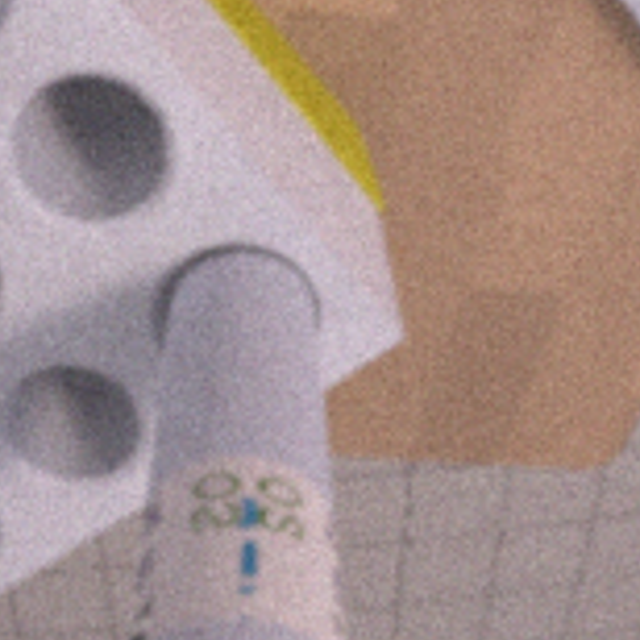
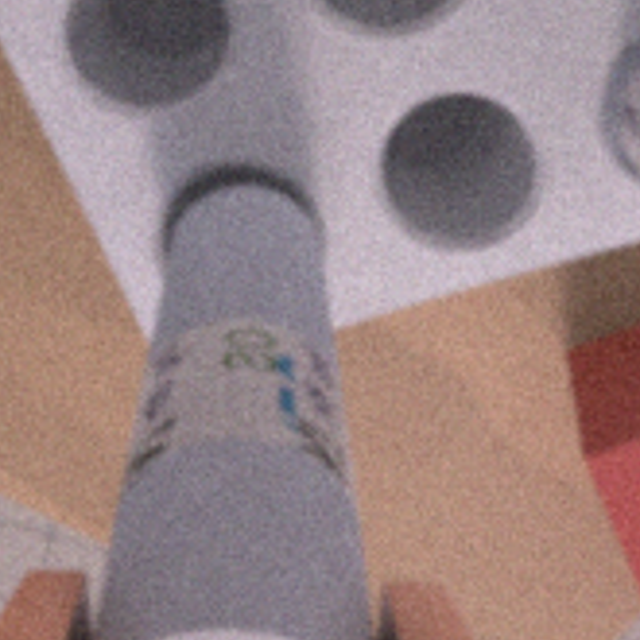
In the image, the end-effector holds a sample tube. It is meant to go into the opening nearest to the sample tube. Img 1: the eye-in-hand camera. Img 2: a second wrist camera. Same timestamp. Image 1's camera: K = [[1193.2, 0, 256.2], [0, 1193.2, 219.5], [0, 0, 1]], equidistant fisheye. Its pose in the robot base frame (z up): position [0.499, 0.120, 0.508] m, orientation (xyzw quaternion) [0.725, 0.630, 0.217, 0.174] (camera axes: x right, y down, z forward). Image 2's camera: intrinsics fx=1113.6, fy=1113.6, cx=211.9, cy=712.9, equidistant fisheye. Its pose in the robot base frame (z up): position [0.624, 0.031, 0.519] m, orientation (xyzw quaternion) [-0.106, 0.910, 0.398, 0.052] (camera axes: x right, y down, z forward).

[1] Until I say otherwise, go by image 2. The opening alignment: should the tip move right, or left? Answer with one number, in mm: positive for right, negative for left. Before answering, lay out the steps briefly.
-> Tip at (246, 255), opening at (238, 242)
Gap along the axis ≈ 2.2 mm
Pushed straight in, it lands at (246, 251)
Its miss has a component of 8.2 px right
Scale that way ≈ 5.18 px/mm
Offset = 8.2 / 5.18 = 1.6 mm
=> -1.6
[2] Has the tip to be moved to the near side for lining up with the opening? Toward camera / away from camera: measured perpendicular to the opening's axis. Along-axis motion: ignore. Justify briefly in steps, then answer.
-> Image 2: tip at (246, 255), opening at (238, 242)
Image 1: tip at (242, 315), opening at (235, 318)
Let g be the gap along the axis, d the offset away from image 2's camera, and s the offset to the right in image 2
s ≈ 1.6 mm
In image 2 it looks 2.5 mm out along the axis: 0.32 g + 0.95 d - 0.01 s = 2.5
In image 1 it looks -0.7 mm out along the axis: 0.49 g - 0.25 d - 0.83 s = -0.7
Solving: g = 2.2 mm, d = 1.9 mm
=> Yes
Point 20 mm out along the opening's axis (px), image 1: (234, 371)
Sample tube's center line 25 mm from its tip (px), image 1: (241, 383)
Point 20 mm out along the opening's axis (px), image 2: (236, 277)
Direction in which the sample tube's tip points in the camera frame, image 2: [0.04, -0.68, 0.73]
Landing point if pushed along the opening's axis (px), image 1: (242, 309)
